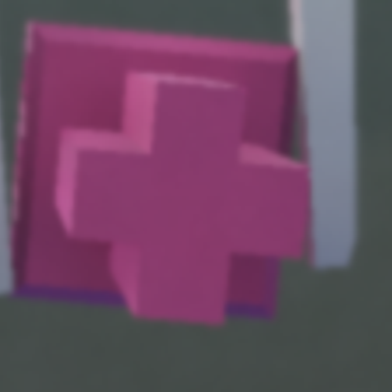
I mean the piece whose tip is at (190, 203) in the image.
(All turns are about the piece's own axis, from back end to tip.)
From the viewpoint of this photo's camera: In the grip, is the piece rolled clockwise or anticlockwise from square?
Clockwise

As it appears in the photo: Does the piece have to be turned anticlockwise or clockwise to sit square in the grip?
Anticlockwise

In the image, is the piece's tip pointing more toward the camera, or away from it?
Toward

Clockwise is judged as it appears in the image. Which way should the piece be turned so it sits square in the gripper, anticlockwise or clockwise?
Anticlockwise
